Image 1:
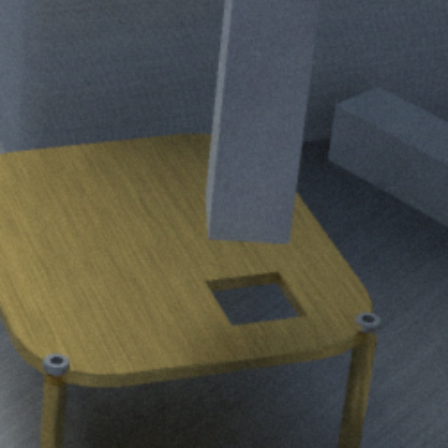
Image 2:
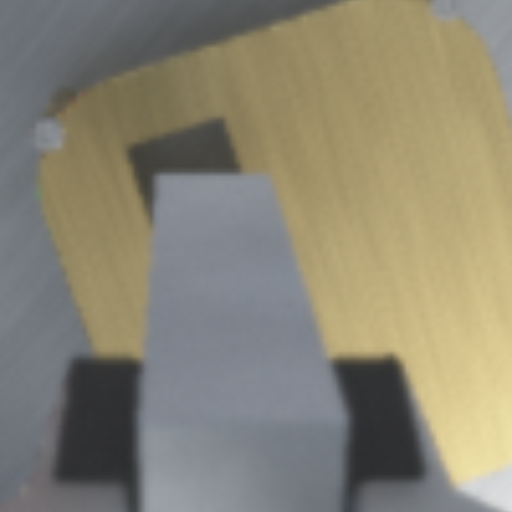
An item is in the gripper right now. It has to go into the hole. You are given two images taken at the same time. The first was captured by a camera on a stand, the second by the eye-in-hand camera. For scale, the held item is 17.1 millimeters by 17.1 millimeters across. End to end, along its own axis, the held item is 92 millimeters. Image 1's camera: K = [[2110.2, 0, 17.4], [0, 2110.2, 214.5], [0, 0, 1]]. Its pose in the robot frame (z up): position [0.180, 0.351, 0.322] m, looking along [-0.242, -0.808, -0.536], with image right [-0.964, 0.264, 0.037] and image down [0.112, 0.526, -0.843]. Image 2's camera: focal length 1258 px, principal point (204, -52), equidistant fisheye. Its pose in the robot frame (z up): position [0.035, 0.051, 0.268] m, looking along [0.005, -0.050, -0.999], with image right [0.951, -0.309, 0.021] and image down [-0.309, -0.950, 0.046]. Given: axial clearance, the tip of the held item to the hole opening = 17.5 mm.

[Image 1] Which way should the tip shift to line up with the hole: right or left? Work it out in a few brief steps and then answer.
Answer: Tip at (246, 221), hole at (255, 298)
Gap along the axis ≈ 17.5 mm
Pushed straight in, it lands at (238, 288)
Its miss has a component of 17.5 px left
Scale that way ≈ 4.63 px/mm
Offset = 17.5 / 4.63 = 3.8 mm
Answer: right
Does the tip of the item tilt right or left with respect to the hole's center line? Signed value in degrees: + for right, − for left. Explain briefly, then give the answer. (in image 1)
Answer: Tip at (246, 221)
30 mm back along its center line: (260, 98)
If it were straight, that would be at (260, 98)
The difference has a component of 0.0 px right
At about 4.88 px/mm, that's 0.0 / 4.88 = 0.0 mm
Its tail end leans asin(0.0 / 30) = 0° that way
Answer: 0
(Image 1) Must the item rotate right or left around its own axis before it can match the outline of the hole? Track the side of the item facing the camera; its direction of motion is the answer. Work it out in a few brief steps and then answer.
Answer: Across its tip, its midline runs from (206, 218) to (286, 223)
Matched to the hole, that would run from (208, 225) to (283, 216)
So it's rolled about 18° left
Answer: right
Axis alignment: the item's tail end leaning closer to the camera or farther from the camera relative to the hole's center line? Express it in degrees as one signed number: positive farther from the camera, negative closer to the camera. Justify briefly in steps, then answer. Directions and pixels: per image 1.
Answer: If it were straight, the item would be seen about 58° from end-on
It's seen about 58° from end-on
Its tail end leans 58 - 58 = 0°
Answer: 0
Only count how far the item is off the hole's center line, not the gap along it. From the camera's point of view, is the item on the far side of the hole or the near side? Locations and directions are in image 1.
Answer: The far side
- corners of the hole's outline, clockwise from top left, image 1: (204, 280), (278, 271), (307, 315), (231, 325)
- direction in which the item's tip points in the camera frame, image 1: [-0.04, 0.84, 0.54]
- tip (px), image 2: (213, 226)
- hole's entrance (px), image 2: (189, 180)
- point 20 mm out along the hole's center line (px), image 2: (190, 210)
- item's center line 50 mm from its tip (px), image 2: (224, 340)
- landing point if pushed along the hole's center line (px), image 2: (210, 199)
